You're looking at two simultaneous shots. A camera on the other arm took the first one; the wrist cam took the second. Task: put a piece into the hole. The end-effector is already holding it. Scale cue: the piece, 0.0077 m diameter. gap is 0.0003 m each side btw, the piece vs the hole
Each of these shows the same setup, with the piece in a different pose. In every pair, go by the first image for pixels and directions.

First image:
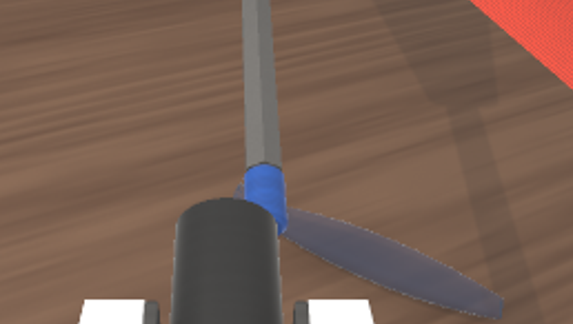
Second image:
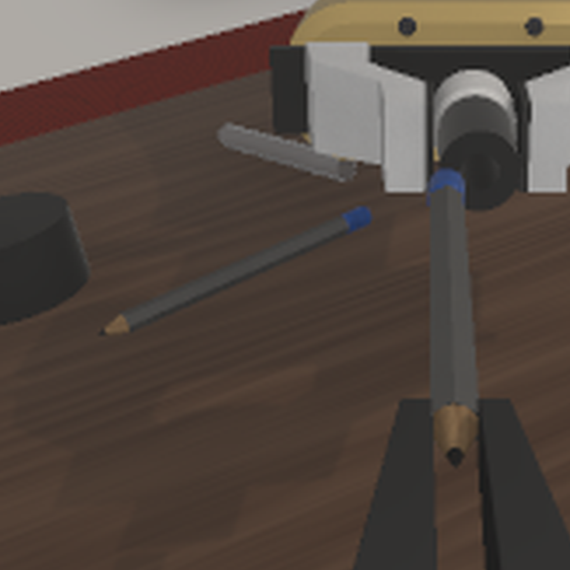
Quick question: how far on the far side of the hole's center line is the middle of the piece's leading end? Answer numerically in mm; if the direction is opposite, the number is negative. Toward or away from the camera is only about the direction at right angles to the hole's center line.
2.6
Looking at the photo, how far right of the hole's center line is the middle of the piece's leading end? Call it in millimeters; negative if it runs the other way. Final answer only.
7.0
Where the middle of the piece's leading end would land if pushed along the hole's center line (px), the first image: (267, 238)

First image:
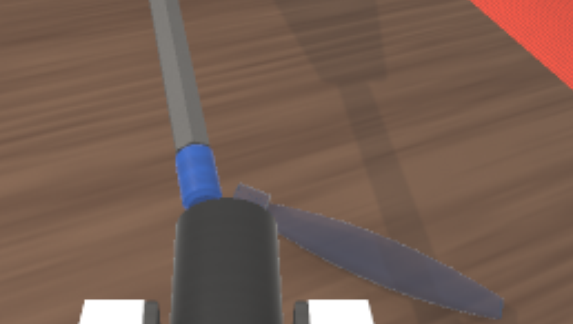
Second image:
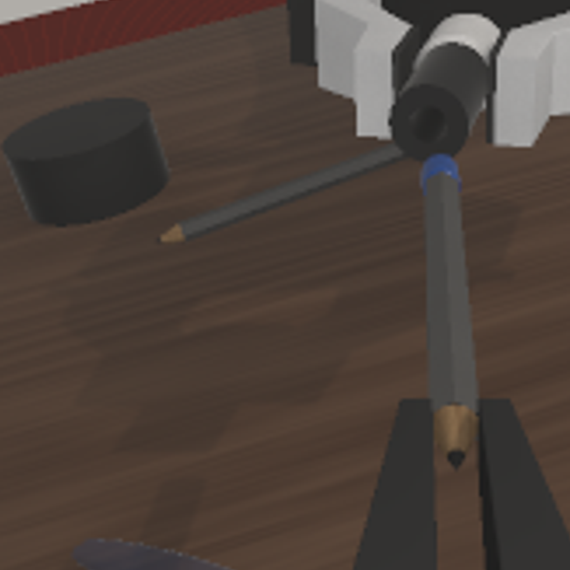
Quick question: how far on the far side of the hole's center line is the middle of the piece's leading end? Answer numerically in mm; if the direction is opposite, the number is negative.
6.5
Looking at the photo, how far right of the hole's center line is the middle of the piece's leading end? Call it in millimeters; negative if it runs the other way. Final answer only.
-4.2
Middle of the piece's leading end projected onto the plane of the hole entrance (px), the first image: (202, 252)

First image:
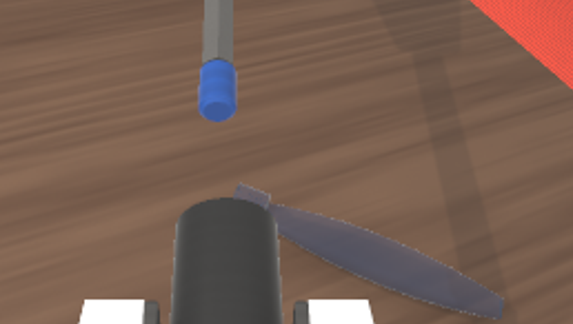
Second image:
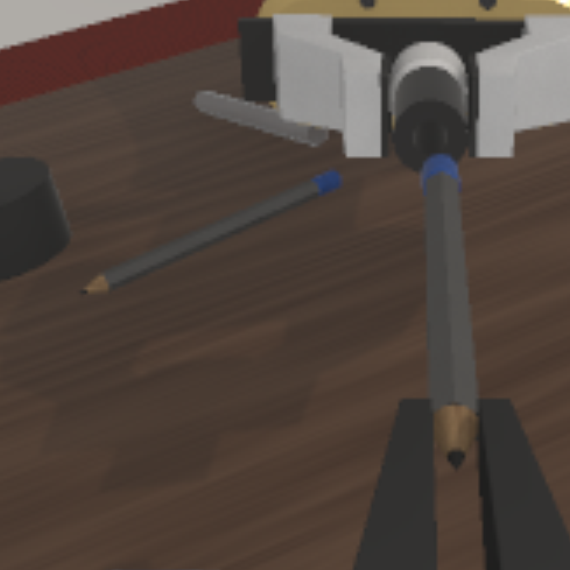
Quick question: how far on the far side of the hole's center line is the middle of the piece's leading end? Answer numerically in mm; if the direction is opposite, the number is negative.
-0.7
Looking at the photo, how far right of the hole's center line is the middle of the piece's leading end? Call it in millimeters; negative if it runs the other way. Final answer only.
-1.8
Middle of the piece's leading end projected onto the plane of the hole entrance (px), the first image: (215, 227)

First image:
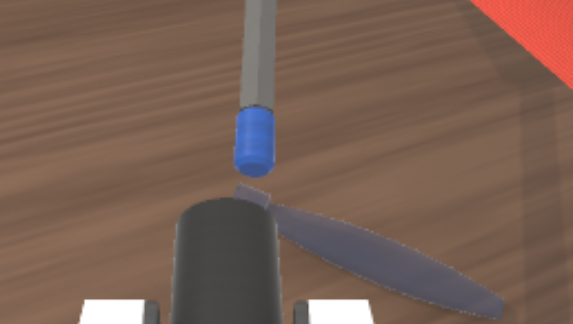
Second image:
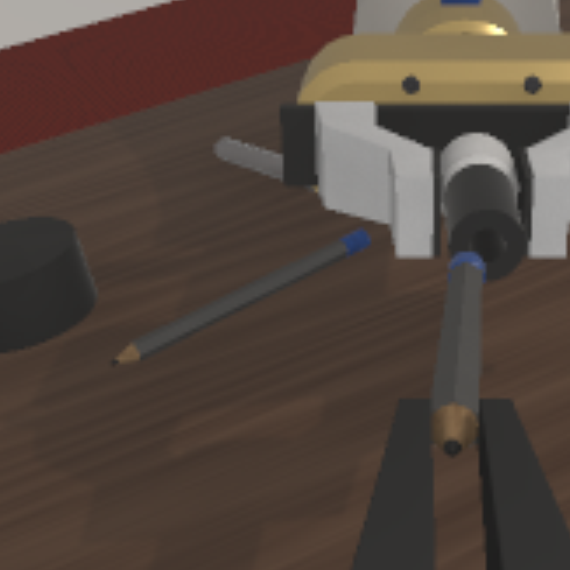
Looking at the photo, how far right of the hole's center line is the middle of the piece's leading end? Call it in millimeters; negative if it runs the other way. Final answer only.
5.1
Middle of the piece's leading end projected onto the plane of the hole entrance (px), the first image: (256, 229)

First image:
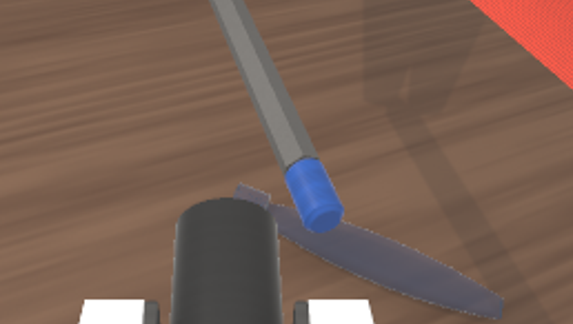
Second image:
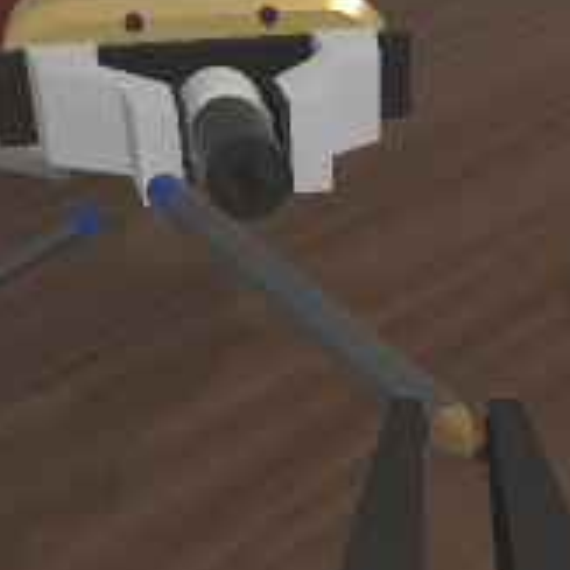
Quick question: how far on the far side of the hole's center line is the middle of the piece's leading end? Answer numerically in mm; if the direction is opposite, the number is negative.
1.4
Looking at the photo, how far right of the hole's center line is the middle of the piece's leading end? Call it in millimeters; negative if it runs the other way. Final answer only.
17.4
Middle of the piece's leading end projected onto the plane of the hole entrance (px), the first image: (327, 230)
